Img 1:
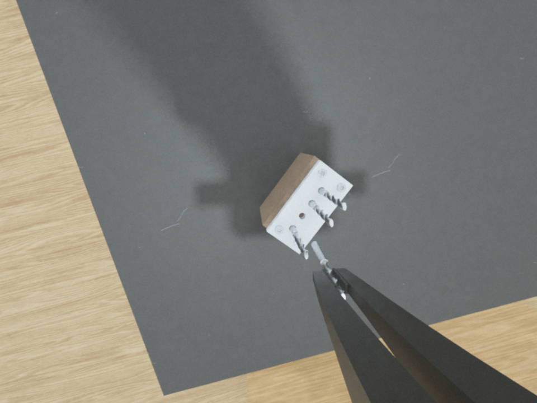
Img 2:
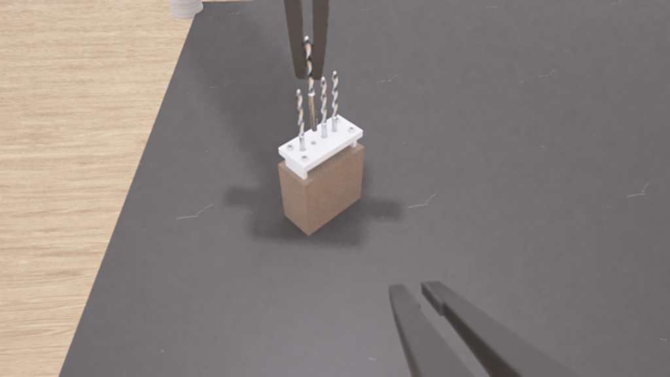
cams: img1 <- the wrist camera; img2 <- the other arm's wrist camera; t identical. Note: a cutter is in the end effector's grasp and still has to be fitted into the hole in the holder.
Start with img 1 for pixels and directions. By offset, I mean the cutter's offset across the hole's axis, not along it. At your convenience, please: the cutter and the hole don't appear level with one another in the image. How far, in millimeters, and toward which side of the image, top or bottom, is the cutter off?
Toward the bottom, 11.5 mm

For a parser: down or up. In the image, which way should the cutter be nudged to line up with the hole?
up

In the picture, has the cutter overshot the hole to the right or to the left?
It has overshot to the right.

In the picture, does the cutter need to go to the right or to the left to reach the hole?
It needs to go to the left.

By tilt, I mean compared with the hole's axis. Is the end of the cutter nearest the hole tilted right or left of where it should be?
right
